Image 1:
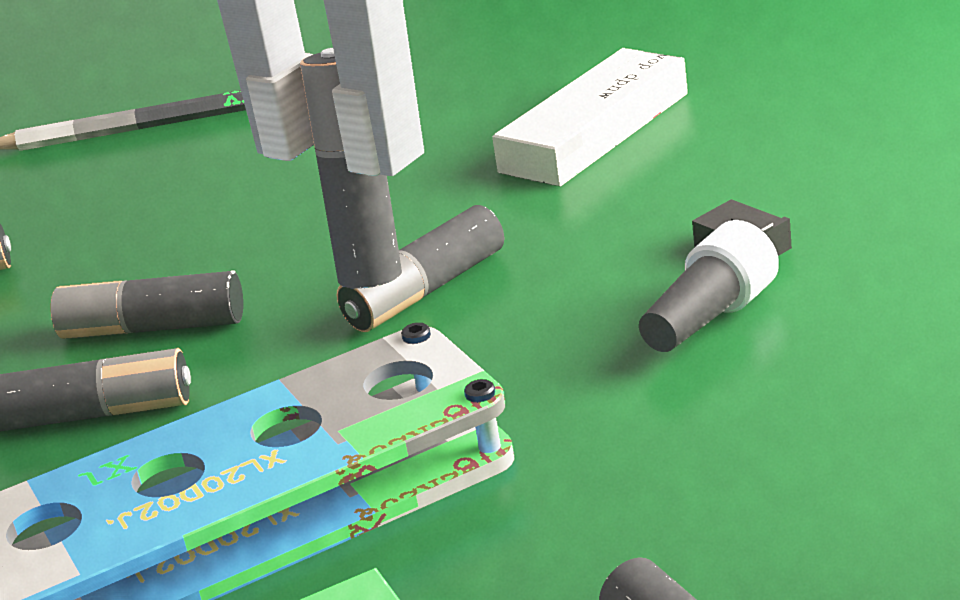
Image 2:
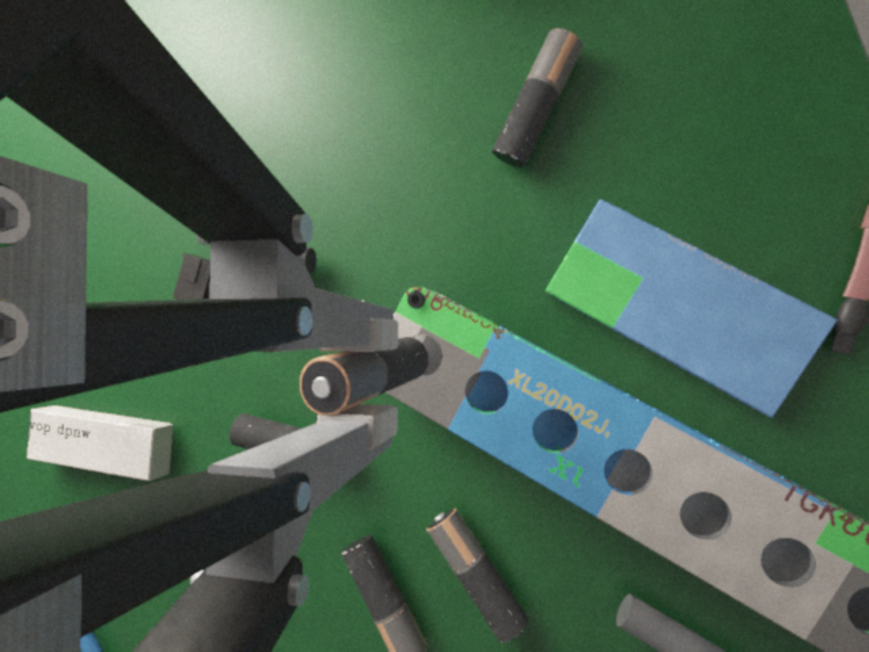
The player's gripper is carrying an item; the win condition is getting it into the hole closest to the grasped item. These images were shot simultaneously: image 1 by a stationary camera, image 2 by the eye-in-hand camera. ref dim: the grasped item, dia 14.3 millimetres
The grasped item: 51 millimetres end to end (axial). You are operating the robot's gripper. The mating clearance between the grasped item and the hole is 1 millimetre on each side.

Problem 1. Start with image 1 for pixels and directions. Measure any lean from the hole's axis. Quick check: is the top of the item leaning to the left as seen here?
No.
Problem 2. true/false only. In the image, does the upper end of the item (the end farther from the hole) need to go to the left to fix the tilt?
true
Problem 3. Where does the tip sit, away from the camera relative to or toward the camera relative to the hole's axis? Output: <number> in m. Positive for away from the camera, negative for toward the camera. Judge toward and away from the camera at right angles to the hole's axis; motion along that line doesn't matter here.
-0.0025
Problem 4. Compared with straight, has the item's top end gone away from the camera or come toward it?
Away
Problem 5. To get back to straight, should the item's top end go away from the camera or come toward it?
Toward
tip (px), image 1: [370, 278]
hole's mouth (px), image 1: [398, 379]
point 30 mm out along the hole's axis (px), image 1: [375, 266]
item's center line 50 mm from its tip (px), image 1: [333, 55]
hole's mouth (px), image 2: [421, 355]
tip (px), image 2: [409, 358]
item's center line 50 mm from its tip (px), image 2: [323, 387]
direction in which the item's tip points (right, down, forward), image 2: [0.37, -0.08, 0.93]
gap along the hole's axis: 0.0289 m
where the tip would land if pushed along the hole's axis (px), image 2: [429, 354]
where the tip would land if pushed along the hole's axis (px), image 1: [392, 387]
